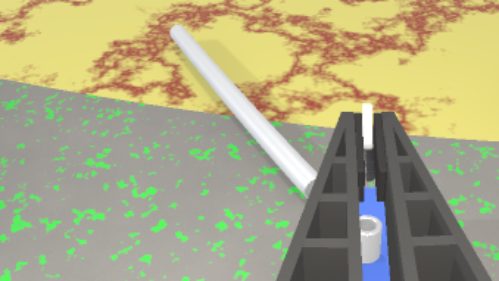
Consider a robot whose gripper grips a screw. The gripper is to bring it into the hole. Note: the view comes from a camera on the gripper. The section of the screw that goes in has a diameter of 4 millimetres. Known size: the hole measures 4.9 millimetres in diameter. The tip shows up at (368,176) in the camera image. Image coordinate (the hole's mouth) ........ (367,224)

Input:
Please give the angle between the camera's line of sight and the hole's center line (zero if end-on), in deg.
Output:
46
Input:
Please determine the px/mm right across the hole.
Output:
3.7
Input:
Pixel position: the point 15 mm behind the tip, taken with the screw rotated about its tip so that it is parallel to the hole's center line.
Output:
(370,131)
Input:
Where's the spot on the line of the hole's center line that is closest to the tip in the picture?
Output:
(368,196)
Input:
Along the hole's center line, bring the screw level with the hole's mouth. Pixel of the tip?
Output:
(367,204)
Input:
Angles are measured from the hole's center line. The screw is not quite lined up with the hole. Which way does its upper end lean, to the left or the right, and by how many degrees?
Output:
To the left, 2°
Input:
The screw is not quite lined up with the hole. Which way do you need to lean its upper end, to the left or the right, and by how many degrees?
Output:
To the right, 2°
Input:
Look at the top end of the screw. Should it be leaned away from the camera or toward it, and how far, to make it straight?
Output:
Away from the camera, 10 degrees
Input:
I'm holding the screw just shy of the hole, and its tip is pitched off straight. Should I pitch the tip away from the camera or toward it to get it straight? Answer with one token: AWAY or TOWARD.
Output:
TOWARD
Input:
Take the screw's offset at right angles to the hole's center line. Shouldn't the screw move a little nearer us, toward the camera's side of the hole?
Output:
Yes
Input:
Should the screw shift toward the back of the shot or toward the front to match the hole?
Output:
Toward the front
